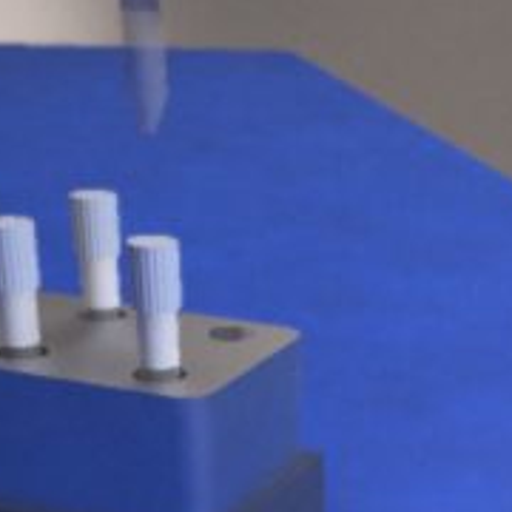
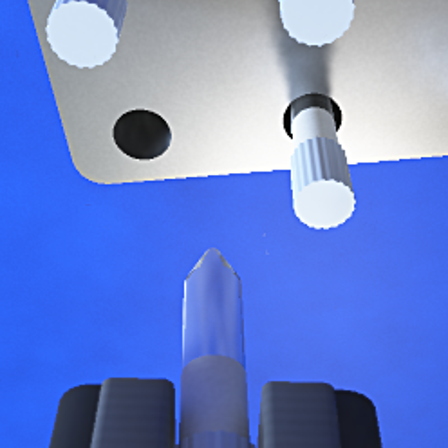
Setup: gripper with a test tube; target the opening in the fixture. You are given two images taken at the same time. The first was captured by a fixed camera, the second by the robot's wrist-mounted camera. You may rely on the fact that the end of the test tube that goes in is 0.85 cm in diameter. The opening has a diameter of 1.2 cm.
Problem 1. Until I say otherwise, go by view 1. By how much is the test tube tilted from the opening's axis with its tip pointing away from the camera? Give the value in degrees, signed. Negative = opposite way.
-1

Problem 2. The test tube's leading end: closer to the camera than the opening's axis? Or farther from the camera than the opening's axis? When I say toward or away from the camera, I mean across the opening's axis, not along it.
Farther

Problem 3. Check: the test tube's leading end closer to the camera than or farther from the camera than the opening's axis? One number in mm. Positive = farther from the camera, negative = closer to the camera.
3.6

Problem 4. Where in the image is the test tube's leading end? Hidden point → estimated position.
(149, 133)

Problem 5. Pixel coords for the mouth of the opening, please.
(229, 333)

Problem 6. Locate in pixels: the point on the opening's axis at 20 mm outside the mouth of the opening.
(227, 249)

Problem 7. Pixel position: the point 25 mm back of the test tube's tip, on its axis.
(140, 11)

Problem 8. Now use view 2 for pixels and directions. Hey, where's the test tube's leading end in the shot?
(212, 252)

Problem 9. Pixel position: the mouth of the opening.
(142, 135)

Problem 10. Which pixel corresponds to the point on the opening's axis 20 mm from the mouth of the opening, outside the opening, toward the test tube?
(132, 191)

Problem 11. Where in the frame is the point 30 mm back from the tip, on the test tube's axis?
(214, 406)

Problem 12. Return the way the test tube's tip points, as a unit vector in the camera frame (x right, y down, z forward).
[-0.02, -0.64, 0.76]

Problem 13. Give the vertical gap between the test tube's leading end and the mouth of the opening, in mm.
45.0 mm

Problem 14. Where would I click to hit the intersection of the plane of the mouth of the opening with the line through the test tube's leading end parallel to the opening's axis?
(218, 108)

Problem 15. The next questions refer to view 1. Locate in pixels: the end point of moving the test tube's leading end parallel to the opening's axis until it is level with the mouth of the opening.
(160, 329)

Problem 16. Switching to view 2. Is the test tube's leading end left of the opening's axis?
No

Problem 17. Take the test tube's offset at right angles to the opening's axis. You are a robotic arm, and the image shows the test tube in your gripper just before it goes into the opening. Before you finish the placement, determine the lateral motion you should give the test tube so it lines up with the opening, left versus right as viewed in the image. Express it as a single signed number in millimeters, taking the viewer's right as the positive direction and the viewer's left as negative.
-14.6 mm
